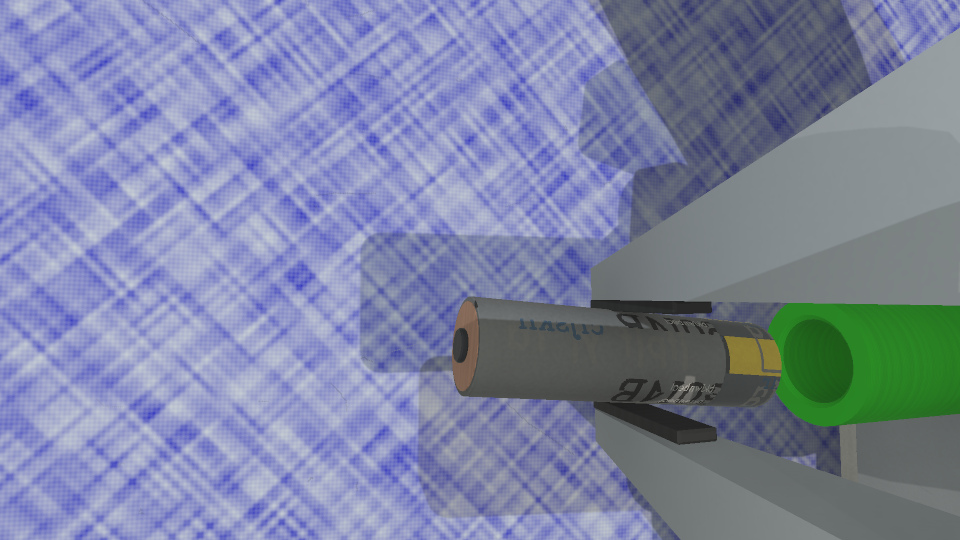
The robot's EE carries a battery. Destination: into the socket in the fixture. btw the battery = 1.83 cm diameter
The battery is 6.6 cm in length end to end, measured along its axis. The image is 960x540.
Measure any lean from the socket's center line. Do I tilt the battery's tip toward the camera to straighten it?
Yes.

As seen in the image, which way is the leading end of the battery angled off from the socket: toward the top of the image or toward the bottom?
bottom

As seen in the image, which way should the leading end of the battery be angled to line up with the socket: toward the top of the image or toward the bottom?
top

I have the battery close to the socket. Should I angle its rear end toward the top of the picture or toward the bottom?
Bottom
